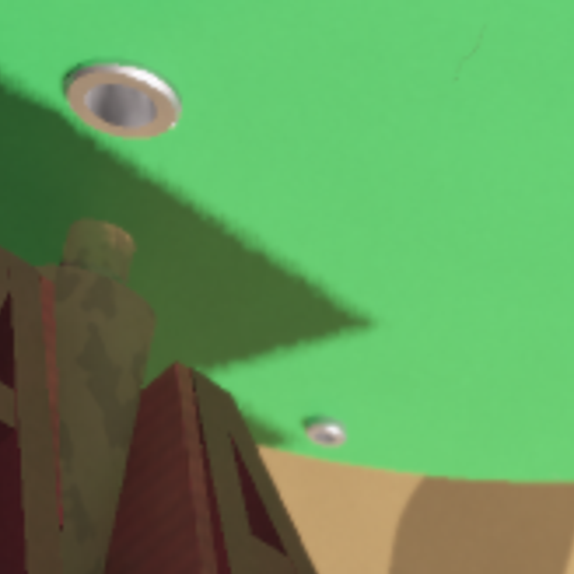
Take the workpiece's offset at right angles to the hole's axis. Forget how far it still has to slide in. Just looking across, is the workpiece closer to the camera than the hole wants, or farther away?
farther away
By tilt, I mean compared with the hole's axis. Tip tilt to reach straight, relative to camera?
4° away from the camera.
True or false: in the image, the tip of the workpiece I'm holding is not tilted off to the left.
True
